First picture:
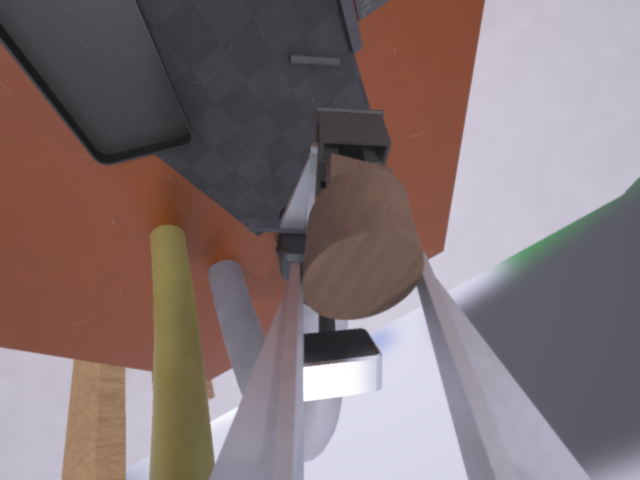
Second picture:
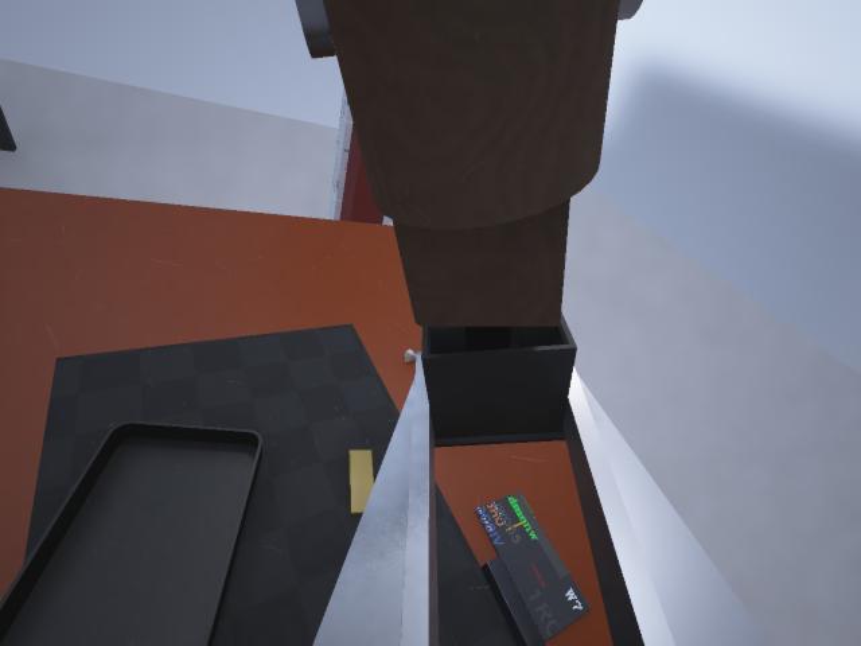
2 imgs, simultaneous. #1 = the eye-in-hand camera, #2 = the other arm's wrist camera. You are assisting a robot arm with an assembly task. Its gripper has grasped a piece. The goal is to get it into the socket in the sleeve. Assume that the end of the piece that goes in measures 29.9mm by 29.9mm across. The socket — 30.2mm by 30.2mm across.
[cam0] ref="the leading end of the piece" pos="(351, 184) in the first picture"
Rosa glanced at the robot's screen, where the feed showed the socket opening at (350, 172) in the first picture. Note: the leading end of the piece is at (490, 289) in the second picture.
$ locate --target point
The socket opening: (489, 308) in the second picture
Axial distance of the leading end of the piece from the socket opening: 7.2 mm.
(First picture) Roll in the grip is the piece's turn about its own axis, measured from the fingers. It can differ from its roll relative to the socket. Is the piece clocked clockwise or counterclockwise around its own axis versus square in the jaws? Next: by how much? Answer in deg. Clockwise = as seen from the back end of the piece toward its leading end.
clockwise, 20 degrees

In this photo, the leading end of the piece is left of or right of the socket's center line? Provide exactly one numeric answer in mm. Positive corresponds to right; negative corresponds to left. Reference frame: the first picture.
-0.6
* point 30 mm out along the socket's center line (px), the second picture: (488, 189)
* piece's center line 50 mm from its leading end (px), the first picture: (357, 262)
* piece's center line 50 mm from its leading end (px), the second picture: (473, 19)
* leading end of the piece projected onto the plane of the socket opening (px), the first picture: (350, 176)
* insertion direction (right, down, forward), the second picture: [0.11, 0.77, 0.63]

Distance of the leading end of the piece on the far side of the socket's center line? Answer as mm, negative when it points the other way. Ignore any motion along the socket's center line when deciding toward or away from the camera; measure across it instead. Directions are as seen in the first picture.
2.1

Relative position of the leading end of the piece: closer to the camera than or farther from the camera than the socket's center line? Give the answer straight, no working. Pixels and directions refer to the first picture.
farther

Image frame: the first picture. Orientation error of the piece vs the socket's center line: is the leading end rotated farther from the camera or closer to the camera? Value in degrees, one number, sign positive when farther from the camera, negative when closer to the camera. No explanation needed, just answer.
1
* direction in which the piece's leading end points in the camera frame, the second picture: [0.15, 0.77, 0.62]

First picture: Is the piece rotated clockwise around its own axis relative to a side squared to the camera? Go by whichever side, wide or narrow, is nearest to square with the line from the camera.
yes

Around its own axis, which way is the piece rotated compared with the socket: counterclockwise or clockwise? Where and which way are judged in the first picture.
clockwise

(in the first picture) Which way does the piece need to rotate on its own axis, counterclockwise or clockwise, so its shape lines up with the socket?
counterclockwise
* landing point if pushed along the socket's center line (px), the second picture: (490, 313)
